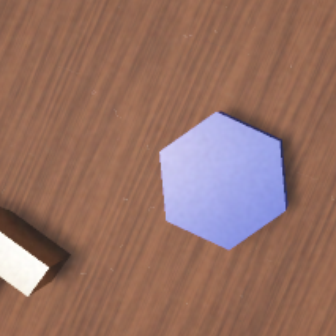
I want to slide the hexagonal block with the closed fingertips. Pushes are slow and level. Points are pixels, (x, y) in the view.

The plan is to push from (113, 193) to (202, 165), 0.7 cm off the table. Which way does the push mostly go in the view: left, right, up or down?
right

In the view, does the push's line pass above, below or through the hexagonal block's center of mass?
Above it

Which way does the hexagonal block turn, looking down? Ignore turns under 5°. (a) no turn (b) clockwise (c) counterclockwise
b
